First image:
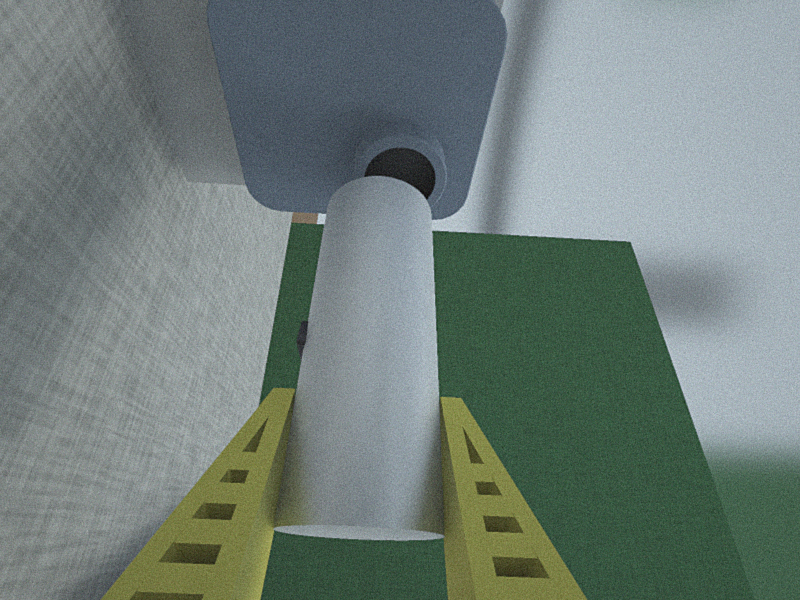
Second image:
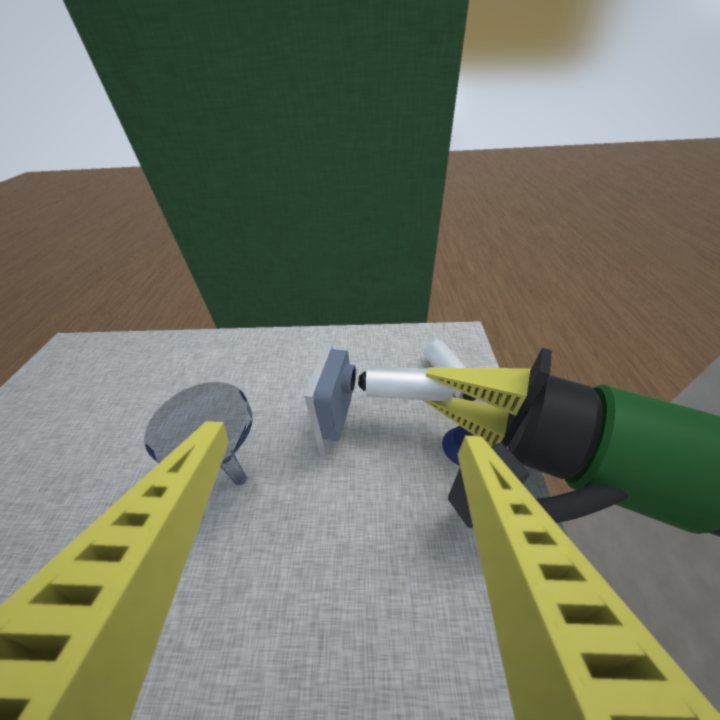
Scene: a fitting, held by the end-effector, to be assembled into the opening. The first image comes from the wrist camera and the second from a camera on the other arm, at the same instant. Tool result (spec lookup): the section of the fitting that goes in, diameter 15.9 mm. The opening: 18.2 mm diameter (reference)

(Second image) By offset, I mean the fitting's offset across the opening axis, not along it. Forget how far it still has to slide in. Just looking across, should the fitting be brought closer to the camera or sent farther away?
closer
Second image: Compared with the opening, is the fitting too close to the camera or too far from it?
Too far
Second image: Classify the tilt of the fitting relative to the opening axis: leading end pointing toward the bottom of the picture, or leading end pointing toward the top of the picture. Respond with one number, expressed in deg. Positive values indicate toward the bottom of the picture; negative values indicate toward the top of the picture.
4
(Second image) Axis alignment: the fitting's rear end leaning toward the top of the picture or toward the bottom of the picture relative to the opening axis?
Up
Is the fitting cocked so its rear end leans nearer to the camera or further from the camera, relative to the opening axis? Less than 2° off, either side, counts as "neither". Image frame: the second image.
Further
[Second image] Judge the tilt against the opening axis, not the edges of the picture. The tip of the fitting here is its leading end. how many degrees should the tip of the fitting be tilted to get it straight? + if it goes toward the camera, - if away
-5°
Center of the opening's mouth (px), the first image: [399, 181]
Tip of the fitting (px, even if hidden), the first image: [380, 200]
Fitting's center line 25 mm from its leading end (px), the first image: [375, 278]
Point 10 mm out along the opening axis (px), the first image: [400, 205]
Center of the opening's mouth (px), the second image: [353, 379]
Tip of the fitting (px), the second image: [358, 380]
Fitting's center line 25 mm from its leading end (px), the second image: [389, 382]
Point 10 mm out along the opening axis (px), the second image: [365, 381]
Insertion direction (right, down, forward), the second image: [-0.98, -0.11, 0.18]
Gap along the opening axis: 3.6 mm
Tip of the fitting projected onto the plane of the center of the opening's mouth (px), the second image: [354, 380]
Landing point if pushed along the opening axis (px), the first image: [380, 191]
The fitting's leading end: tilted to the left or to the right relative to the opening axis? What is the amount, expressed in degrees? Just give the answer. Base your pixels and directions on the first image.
1° right
